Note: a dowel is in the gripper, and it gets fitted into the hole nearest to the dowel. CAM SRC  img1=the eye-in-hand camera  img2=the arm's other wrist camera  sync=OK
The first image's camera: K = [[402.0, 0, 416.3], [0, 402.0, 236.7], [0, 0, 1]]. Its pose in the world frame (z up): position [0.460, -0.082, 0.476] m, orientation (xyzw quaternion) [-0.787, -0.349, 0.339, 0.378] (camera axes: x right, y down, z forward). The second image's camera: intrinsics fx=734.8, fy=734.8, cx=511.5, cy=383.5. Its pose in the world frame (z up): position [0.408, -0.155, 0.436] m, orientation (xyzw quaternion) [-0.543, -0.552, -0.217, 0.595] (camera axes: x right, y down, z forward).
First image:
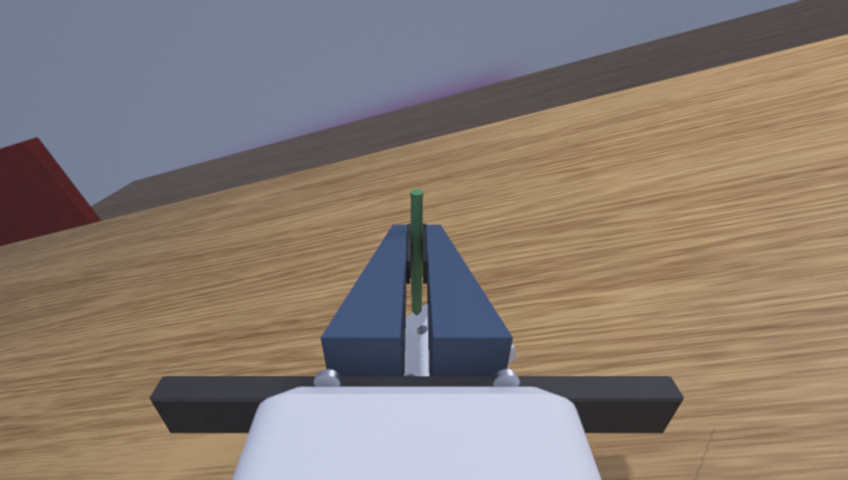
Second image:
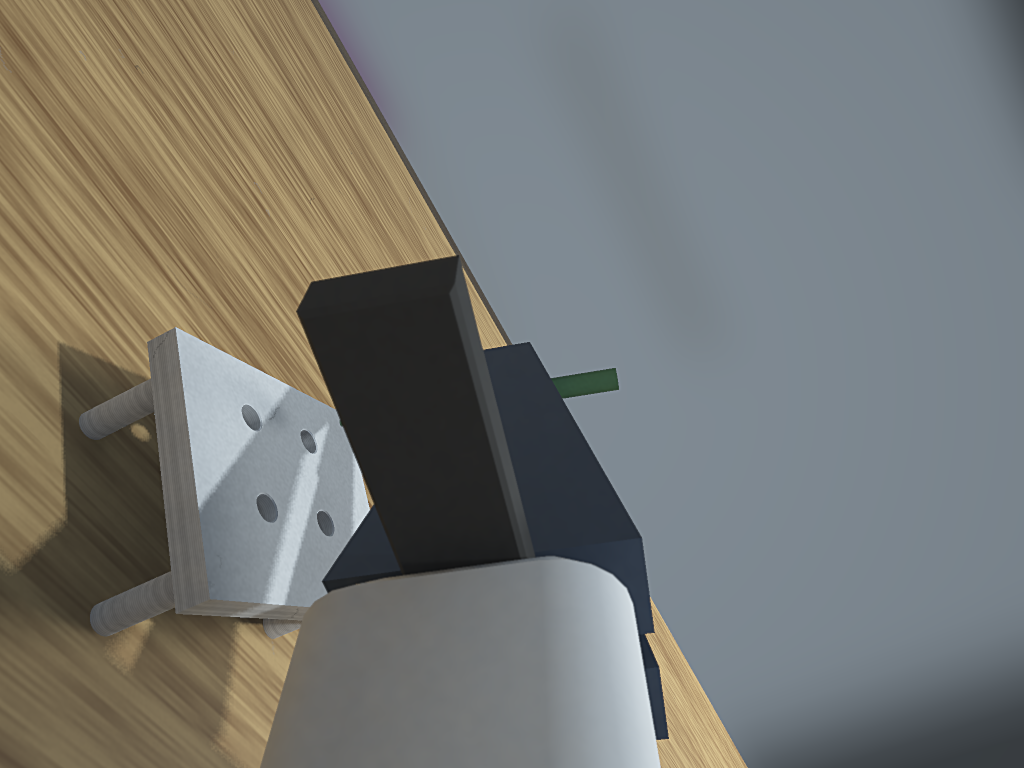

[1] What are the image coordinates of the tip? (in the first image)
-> (416, 314)
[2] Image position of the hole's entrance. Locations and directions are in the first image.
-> (421, 329)
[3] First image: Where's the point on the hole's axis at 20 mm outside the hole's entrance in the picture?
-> (406, 289)
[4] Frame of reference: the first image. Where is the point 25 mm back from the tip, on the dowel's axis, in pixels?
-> (416, 262)
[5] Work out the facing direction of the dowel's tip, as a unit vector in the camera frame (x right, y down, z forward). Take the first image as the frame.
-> [0.00, 0.83, 0.56]
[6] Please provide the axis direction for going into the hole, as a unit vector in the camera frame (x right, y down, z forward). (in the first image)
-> [0.27, 0.83, 0.48]
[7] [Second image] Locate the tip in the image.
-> (340, 422)
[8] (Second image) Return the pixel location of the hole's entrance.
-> (309, 441)
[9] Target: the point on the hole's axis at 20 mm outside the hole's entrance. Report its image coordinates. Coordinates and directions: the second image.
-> (400, 398)
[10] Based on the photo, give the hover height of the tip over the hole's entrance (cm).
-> 0.7
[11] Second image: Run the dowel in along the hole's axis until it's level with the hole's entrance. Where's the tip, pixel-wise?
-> (310, 437)
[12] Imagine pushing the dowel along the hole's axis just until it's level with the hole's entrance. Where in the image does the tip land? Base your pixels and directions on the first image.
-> (421, 327)
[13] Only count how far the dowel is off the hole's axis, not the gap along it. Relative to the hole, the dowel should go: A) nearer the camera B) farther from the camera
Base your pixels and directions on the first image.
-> A
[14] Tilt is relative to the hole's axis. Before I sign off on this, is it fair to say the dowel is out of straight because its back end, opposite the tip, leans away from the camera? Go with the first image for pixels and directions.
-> No
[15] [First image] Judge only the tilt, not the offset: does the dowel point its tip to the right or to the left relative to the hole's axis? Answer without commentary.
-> Left
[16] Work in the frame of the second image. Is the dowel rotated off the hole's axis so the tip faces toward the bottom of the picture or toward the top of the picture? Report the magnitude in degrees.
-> 15.5° up
